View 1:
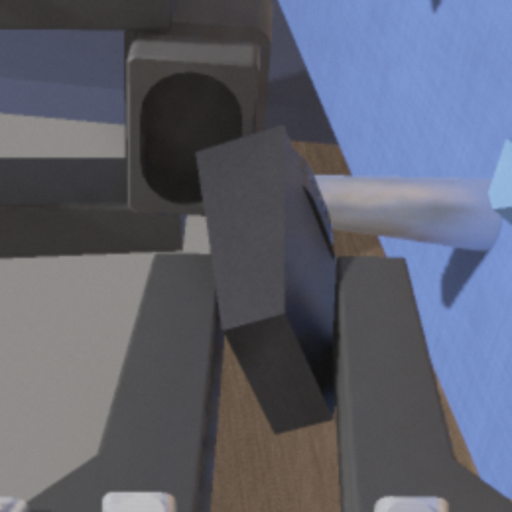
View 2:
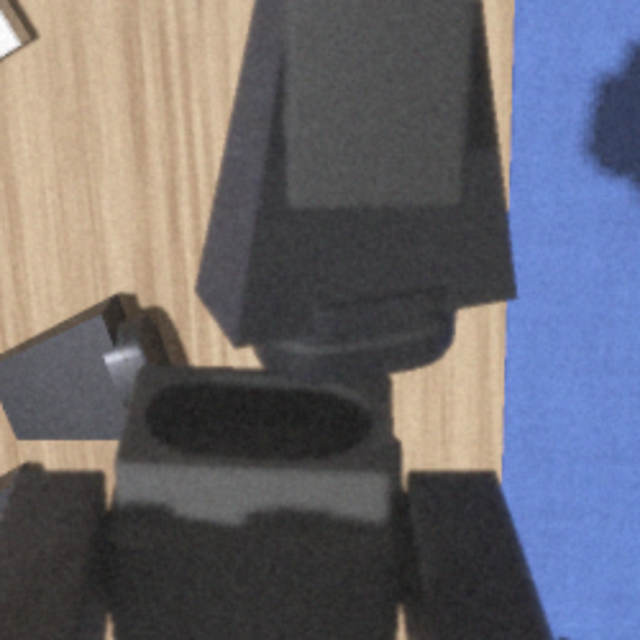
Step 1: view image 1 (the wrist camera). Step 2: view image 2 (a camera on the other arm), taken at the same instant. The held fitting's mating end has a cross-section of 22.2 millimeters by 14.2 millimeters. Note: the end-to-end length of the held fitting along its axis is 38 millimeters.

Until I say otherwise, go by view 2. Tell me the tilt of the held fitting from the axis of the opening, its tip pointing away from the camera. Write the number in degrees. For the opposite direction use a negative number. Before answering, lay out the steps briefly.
If it were straight, the held fitting would be seen about 59° from end-on
It's seen about 60° from end-on
Its rear end leans 60 - 59 = 1° away from the camera, so its tip points towards the camera
Answer: -1
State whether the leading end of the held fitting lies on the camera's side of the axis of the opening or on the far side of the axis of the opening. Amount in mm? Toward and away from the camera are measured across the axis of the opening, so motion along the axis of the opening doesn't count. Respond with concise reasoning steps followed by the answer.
View 2: tip at (353, 346), opening at (258, 415)
View 1: tip at (276, 201), opening at (190, 142)
Let g be the gap along the axis, d the offset away from view 2's camera, and s the offset to the right in view 2
s ≈ 9.5 mm
In view 2 it looks 7.3 mm out along the axis: 0.83 g + 0.56 d - 0.02 s = 7.3
In view 1 it looks 14.1 mm across the axis (right is positive): 0.99 d + 0.13 s = 14.1
Solving: g = 0.3 mm, d = 13.0 mm
Answer: far side, 13.0 mm
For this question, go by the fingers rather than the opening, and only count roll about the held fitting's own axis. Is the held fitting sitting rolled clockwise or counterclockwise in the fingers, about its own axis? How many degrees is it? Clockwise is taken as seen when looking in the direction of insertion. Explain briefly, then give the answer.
Across its tip, its midline runs from (260, 363) to (441, 330)
Square in the fingers, that would run from (255, 346) to (450, 346)
So it's rolled about 20° counterclockwise
Answer: counterclockwise, 20°
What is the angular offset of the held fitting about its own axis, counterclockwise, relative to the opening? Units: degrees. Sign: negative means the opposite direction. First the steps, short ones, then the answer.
Across its tip, its midline runs from (260, 363) to (441, 330)
Matched to the opening, that would run from (255, 343) to (451, 349)
So it's rolled about 24° counterclockwise
Answer: 24
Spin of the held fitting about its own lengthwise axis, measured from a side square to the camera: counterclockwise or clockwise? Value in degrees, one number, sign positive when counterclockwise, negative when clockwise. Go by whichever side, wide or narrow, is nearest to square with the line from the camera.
24
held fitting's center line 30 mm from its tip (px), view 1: (278, 331)
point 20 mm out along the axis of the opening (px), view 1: (178, 219)
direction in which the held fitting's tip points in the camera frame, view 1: [-0.01, -0.57, 0.82]
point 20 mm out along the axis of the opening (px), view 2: (258, 232)
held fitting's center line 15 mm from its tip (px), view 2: (358, 216)
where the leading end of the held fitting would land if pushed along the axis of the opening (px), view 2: (352, 349)
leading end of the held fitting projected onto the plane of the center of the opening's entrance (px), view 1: (276, 200)
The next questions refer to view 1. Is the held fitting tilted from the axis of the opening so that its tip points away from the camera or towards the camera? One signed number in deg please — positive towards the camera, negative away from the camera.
0
